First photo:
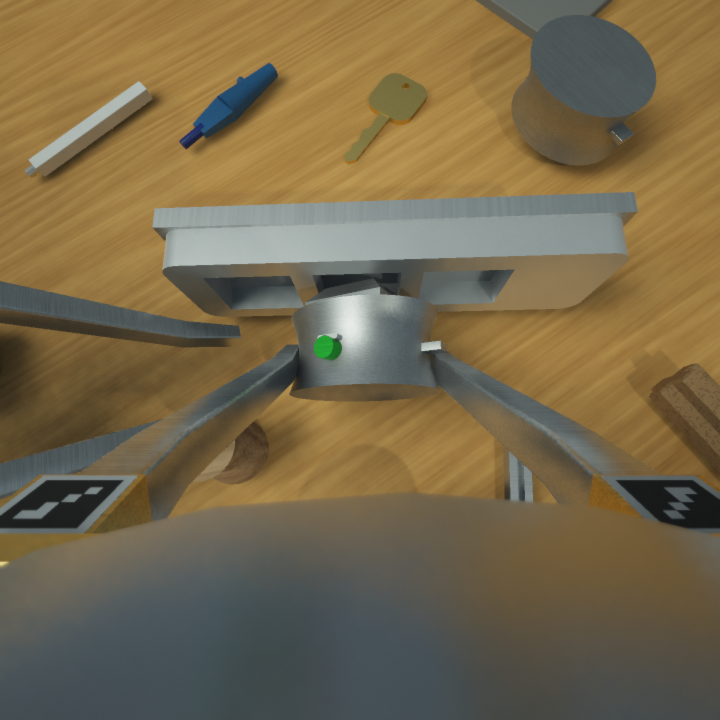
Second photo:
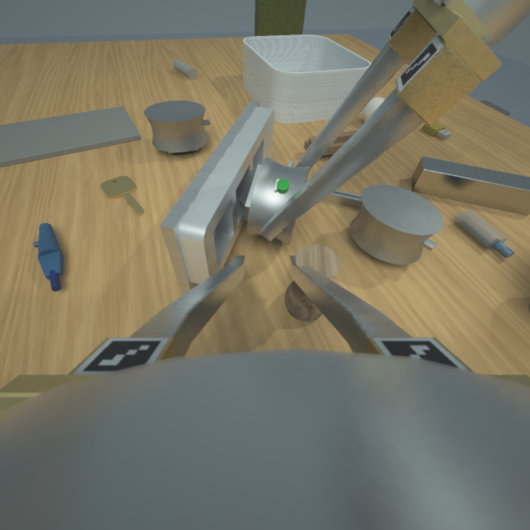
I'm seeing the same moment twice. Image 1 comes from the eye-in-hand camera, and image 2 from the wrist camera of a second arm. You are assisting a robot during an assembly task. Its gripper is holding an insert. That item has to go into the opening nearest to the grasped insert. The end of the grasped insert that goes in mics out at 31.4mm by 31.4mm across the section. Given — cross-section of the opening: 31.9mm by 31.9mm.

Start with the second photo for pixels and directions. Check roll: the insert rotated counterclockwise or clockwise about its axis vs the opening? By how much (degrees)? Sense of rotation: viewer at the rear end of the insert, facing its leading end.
Counterclockwise, 27 degrees

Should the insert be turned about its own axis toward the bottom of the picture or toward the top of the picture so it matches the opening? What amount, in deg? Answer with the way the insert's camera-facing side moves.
Up, 27 degrees
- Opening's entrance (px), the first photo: (358, 291)

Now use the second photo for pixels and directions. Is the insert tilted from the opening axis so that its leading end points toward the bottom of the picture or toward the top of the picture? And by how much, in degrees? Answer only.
Up, 2 degrees

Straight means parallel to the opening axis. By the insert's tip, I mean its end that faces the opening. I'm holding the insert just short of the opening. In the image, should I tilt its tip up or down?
Down

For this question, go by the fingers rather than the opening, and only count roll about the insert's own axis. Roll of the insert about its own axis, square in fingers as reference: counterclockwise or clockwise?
Counterclockwise

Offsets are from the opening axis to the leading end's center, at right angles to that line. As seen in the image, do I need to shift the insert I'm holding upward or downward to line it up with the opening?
downward

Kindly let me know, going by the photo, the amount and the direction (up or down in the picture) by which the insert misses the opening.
Up, 1.9 mm
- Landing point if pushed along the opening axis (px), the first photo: (362, 290)

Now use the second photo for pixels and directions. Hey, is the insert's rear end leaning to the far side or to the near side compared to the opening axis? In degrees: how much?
Far side, 1 degree
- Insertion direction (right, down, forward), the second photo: [-0.97, -0.22, 0.12]
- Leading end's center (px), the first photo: (362, 292)
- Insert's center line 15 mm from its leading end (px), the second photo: (265, 198)
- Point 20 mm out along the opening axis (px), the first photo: (359, 340)
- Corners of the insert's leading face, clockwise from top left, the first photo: (325, 288), (373, 278), (398, 295), (353, 303)
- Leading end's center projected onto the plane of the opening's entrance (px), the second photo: (244, 193)
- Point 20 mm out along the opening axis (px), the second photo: (270, 201)
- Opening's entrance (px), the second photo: (243, 195)
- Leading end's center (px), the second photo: (245, 193)
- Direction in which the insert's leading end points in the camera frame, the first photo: [0.00, -0.98, 0.20]
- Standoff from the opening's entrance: 0.8 mm
